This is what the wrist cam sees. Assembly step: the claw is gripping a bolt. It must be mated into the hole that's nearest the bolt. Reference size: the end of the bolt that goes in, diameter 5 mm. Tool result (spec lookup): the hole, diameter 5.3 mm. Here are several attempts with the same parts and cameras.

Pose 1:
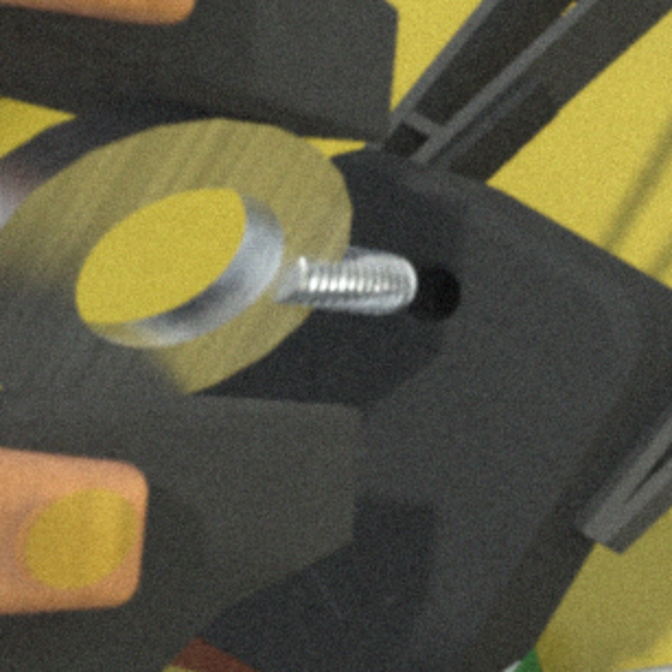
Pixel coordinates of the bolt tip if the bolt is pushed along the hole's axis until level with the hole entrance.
(470, 294)

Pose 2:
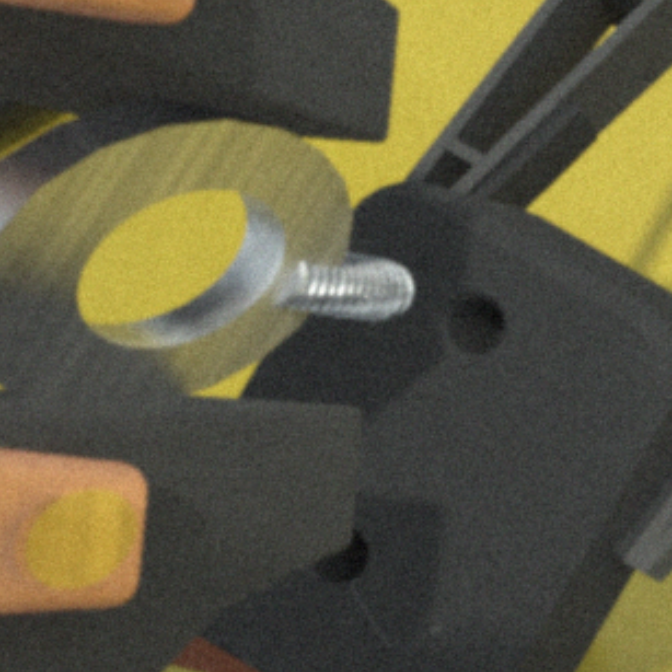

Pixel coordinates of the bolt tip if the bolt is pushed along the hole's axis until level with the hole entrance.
(473, 300)

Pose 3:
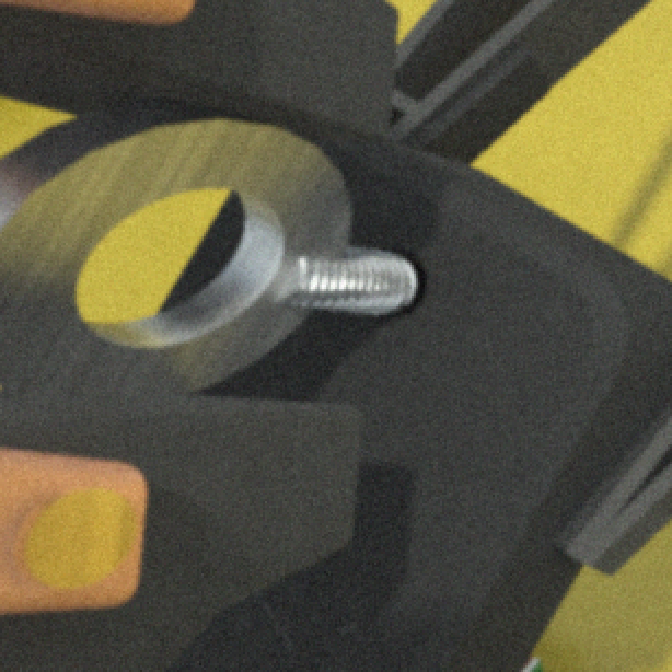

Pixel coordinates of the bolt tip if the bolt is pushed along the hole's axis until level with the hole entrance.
(388, 283)

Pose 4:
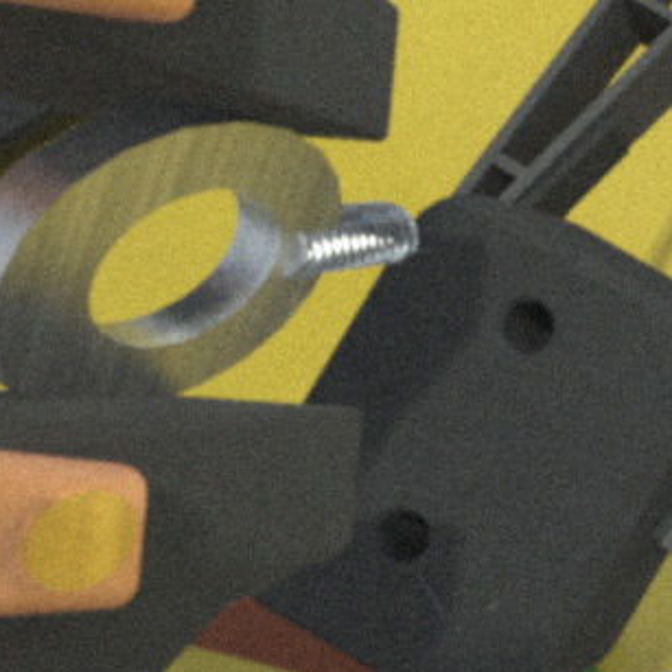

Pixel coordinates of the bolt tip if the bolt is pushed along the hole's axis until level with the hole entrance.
(533, 259)

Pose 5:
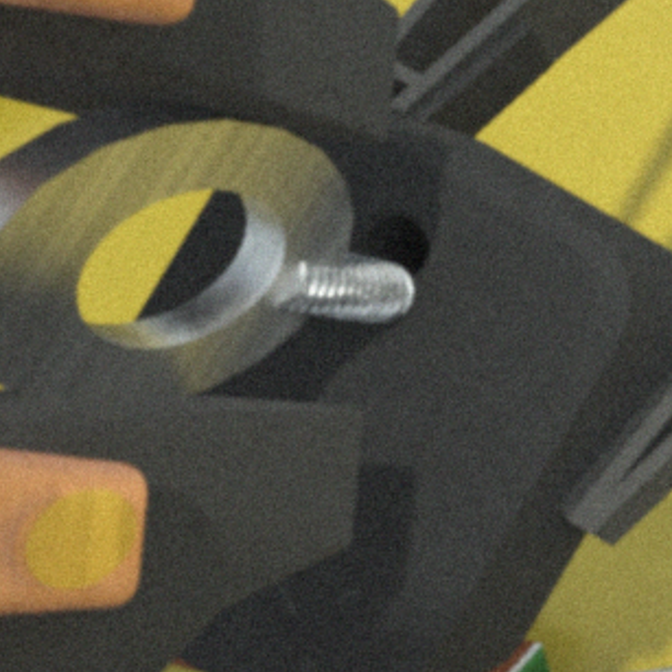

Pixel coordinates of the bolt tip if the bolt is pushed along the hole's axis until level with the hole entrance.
(387, 292)

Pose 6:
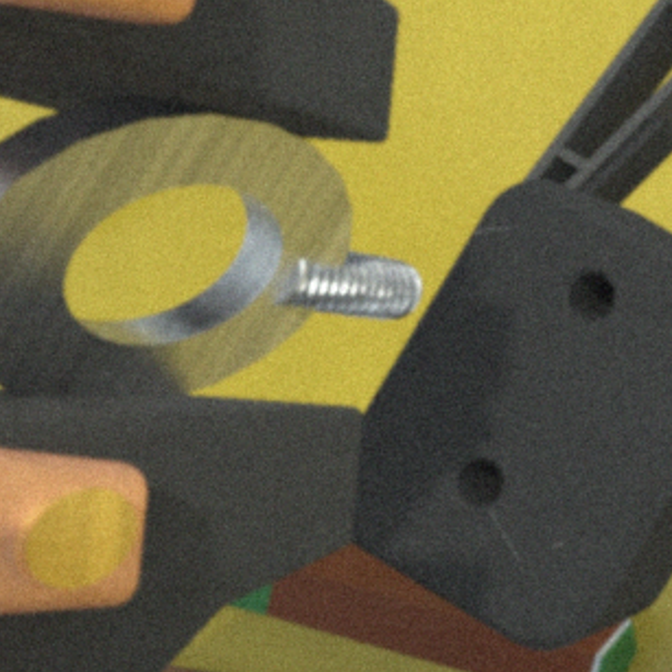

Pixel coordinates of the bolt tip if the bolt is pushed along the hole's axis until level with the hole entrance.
(602, 318)
